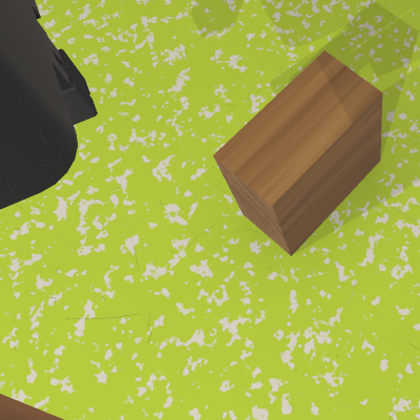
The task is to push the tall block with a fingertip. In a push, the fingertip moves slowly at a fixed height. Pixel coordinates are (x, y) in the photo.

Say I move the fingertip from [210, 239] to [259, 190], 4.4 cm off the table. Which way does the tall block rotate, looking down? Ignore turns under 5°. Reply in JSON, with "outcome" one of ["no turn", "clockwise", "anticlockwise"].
{"outcome": "no turn"}
